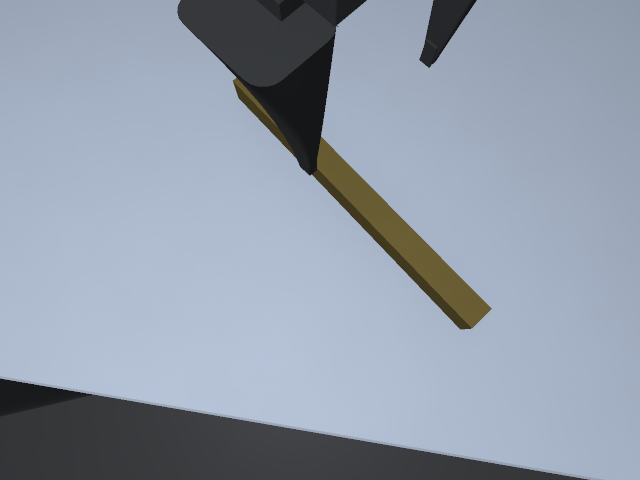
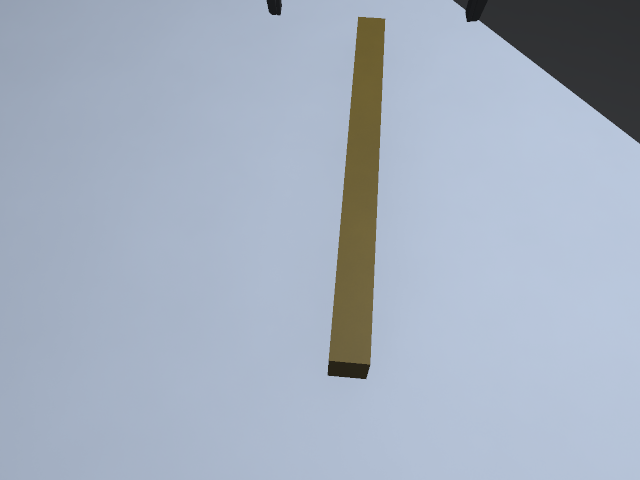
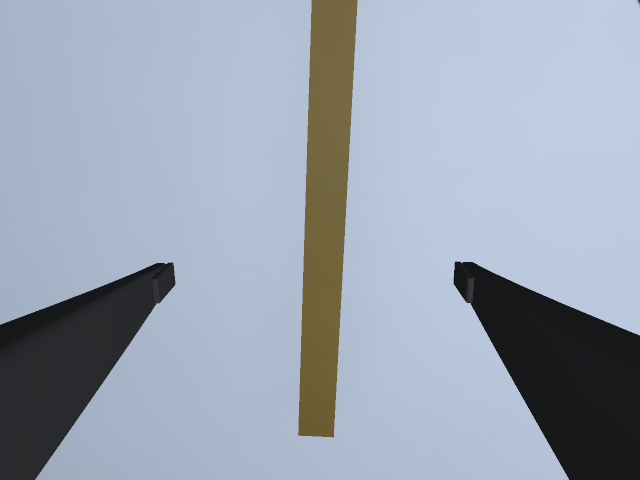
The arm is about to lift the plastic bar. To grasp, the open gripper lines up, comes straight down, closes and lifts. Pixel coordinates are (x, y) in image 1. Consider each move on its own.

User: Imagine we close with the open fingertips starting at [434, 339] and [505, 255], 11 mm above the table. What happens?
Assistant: It's held firmly, and lifts cleanly.

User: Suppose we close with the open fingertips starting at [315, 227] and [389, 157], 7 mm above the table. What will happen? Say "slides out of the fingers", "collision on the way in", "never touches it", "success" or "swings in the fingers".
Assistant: success

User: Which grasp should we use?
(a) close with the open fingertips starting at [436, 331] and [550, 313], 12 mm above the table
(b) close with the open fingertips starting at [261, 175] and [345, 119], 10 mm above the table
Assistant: (b)

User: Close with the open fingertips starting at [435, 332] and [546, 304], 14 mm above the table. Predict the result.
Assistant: A finger catches its edge, and pushes it aside.

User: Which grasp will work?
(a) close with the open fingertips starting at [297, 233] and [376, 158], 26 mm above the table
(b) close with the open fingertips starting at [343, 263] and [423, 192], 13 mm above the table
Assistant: (b)

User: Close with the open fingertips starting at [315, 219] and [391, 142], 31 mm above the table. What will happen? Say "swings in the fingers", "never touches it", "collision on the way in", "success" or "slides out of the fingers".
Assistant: never touches it
